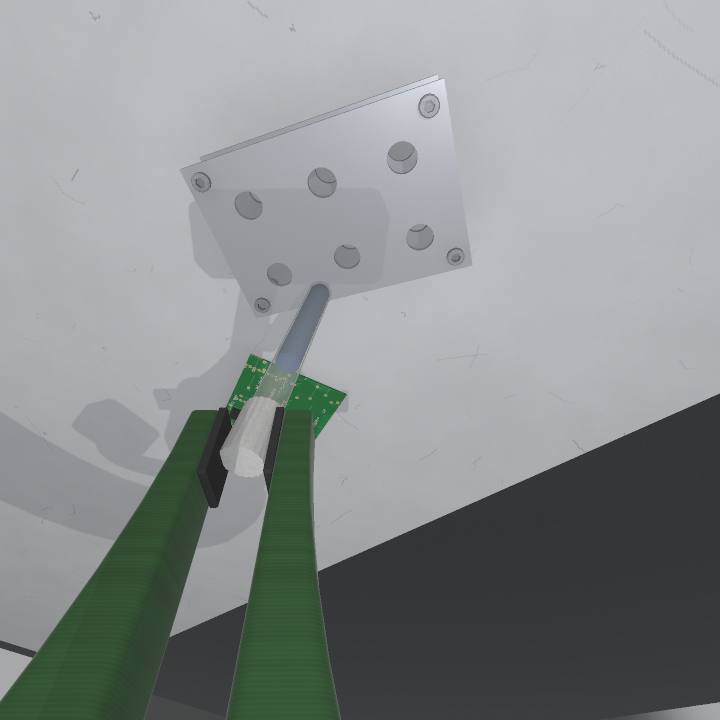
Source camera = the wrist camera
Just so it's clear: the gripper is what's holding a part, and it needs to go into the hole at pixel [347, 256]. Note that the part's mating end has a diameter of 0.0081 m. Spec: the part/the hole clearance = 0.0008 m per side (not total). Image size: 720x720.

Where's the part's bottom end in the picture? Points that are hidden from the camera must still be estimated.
(321, 290)

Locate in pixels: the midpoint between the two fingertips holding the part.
(255, 424)

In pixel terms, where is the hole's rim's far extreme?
(344, 268)

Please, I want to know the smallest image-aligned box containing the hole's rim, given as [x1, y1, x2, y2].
[333, 244, 360, 269]

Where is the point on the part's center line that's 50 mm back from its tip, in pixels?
(278, 382)

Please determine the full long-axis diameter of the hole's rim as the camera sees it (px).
27 px

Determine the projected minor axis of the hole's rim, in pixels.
25 px

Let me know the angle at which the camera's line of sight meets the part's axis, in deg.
31°

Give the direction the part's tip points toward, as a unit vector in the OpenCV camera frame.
[0.15, -0.59, 0.79]

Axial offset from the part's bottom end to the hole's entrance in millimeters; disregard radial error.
13.8 mm

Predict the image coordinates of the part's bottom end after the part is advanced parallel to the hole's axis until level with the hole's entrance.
(325, 273)

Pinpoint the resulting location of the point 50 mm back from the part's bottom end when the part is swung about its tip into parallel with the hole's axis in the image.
(297, 382)

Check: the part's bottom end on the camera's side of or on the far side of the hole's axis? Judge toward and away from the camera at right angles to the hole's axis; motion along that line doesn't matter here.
far side

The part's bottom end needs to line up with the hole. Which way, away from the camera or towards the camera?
towards

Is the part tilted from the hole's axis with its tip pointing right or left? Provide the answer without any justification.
right

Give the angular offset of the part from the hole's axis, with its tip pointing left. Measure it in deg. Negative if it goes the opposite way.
-5

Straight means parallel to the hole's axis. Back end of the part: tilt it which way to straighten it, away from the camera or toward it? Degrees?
Toward the camera, 2°
